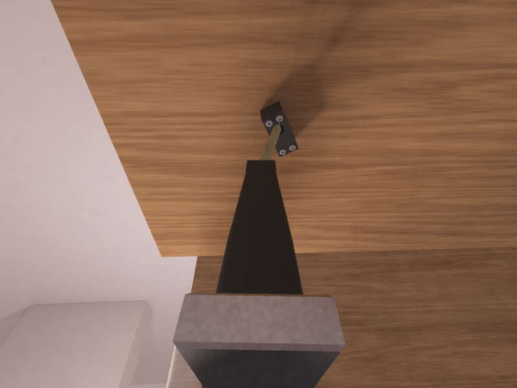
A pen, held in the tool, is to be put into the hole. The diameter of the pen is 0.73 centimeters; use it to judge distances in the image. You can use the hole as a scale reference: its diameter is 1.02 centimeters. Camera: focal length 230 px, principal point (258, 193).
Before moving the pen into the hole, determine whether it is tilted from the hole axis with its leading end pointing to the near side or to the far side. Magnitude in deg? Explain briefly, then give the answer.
Leading end at (279, 124)
50 mm back along its center line: (268, 150)
If it were straight, that would be at (286, 151)
The difference has a component of 4.8 px to the near side
At about 1.13 px/mm, that's 4.8 / 1.13 = 4.2 mm
Its tail end leans asin(4.2 / 50) = 5° that way, so its leading end points to the far side
Final answer: far side, 5°

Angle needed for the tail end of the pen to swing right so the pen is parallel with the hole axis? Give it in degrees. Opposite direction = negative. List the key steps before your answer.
Leading end at (279, 124)
50 mm back along its center line: (268, 150)
If it were straight, that would be at (286, 151)
The difference has a component of 16.8 px left
At about 1.3 px/mm, that's 16.8 / 1.3 = 12.9 mm
Its tail end leans asin(12.9 / 50) = 15° that way, so its leading end points right
Final answer: +15

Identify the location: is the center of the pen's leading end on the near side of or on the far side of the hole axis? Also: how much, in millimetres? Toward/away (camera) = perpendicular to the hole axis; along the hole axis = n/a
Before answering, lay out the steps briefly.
Leading end at (279, 124), hole at (278, 130)
Gap along the axis ≈ 2.2 mm
Pushed straight in, it lands at (278, 123)
Its miss has a component of 6.4 px to the near side
Scale that way ≈ 0.98 px/mm
Offset = 6.4 / 0.98 = 6.5 mm
Final answer: near side, 6.5 mm
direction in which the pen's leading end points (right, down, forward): [0.22, -0.63, 0.75]
